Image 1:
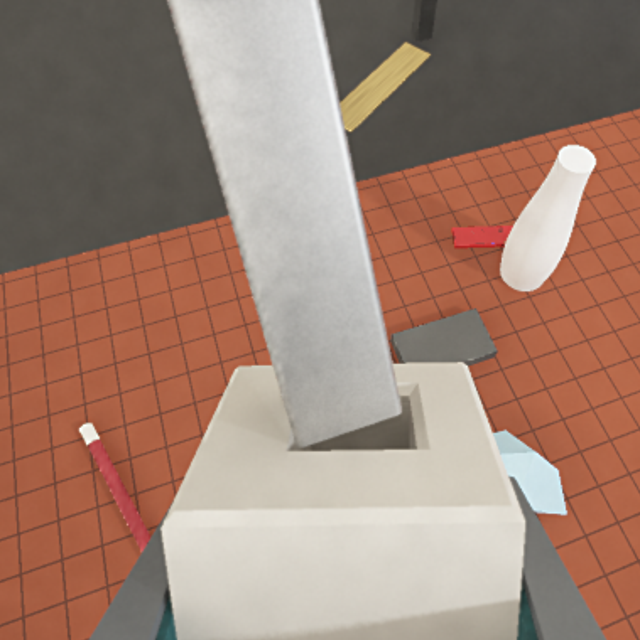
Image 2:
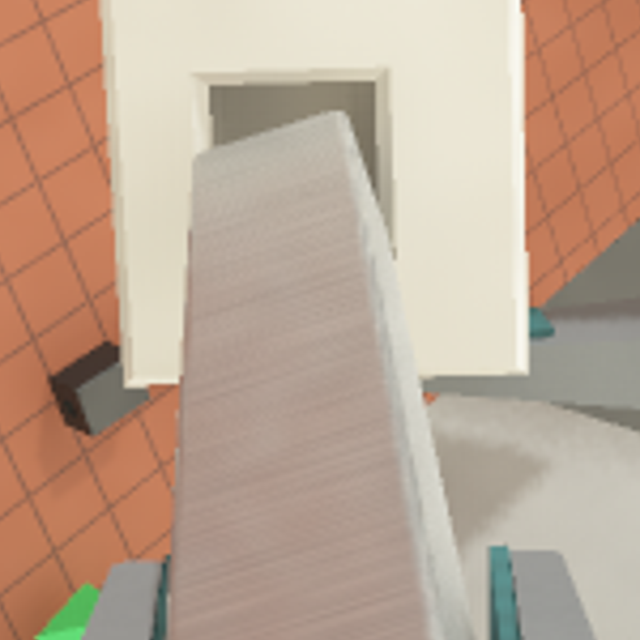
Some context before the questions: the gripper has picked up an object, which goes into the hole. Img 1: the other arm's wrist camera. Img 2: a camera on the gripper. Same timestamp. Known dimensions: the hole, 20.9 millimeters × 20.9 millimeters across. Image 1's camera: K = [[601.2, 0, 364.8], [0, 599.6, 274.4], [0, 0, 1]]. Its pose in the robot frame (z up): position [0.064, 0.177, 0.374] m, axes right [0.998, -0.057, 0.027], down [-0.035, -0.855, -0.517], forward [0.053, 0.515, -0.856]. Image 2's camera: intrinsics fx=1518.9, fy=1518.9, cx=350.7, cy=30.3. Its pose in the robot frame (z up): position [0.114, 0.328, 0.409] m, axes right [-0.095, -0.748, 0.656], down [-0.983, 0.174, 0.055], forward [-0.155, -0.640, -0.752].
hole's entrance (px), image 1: (358, 413)
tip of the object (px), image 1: (338, 402)
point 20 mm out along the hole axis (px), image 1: (356, 316)
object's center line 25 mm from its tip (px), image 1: (309, 284)
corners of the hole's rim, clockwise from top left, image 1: (309, 388), (409, 386), (417, 443), (298, 444)
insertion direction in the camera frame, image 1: [0.02, 0.96, 0.29]
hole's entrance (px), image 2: (294, 167)
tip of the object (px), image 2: (291, 201)
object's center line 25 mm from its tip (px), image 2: (300, 299)
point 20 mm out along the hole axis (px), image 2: (285, 210)
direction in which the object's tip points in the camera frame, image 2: [-0.08, -0.32, 0.94]
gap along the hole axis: 2.2 mm
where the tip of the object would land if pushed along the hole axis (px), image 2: (292, 196)
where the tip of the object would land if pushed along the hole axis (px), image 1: (339, 412)
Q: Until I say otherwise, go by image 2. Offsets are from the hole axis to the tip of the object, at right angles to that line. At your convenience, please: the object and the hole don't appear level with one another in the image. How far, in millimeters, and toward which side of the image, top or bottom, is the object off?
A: Toward the bottom, 3.8 mm
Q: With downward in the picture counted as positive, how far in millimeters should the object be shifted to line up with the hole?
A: -3.8 mm
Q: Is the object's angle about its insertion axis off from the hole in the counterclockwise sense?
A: Yes.
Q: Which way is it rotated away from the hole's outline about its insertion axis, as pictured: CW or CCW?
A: CCW
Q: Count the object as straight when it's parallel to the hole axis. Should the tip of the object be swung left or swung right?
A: It should be swung right.
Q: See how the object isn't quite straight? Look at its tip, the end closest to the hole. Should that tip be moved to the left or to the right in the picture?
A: Right
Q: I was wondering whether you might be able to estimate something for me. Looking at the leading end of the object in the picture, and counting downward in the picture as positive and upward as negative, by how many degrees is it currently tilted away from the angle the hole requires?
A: -10°
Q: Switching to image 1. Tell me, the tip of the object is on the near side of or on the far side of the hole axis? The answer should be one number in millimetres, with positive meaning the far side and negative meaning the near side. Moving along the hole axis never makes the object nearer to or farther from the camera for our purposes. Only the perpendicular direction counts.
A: 0.5
